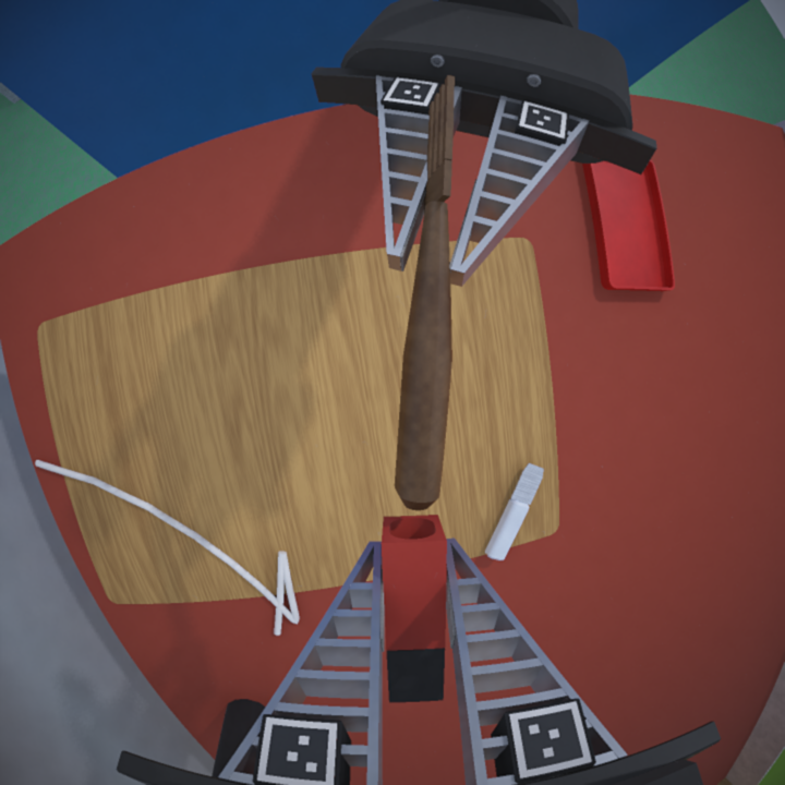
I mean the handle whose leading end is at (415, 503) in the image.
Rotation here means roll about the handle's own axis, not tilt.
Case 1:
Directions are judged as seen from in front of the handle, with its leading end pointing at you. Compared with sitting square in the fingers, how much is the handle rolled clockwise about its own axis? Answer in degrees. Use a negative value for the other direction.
21.0
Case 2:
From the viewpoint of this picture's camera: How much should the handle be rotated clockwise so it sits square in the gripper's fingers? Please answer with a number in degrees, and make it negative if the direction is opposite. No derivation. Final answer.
21.0
